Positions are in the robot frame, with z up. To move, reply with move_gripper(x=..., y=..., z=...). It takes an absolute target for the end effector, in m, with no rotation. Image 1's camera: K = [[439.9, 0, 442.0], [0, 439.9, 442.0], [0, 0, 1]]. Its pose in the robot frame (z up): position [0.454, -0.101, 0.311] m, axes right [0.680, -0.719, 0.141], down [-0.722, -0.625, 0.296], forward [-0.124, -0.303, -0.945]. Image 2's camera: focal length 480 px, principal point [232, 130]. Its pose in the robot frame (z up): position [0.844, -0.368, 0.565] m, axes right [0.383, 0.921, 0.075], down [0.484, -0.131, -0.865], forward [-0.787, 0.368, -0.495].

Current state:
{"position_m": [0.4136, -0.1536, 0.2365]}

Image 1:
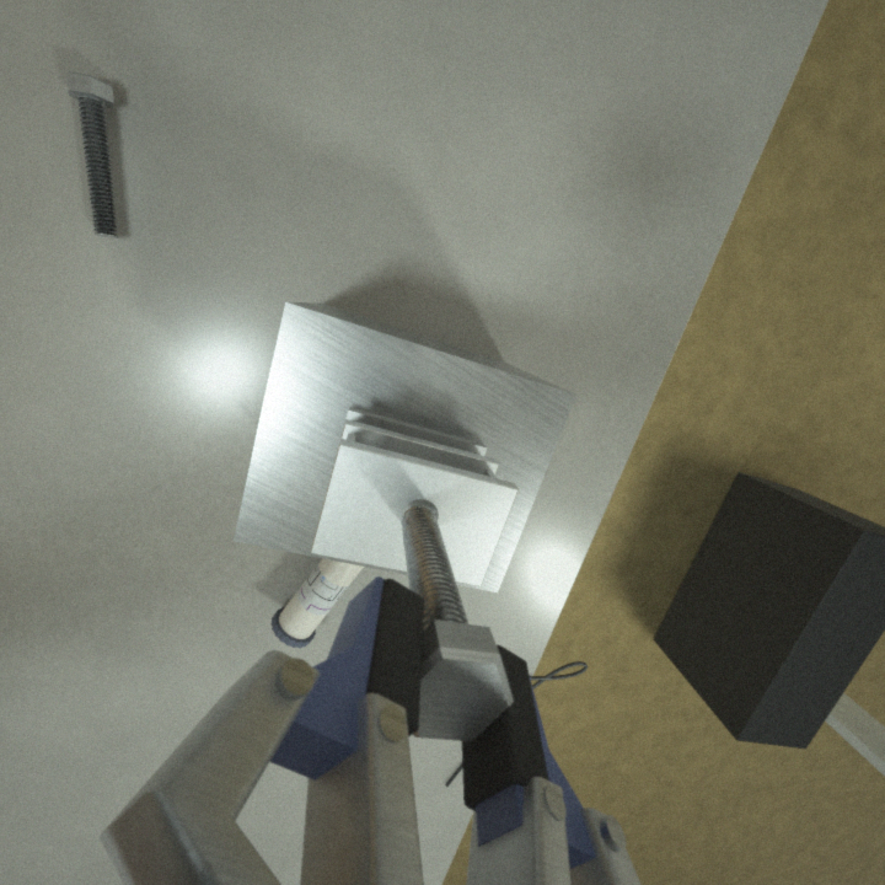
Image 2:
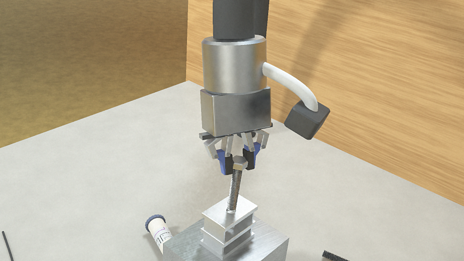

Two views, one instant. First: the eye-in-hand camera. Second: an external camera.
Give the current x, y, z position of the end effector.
[0.4136, -0.1536, 0.2365]
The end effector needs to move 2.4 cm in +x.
move_gripper(x=0.4376, y=-0.1536, z=0.2365)
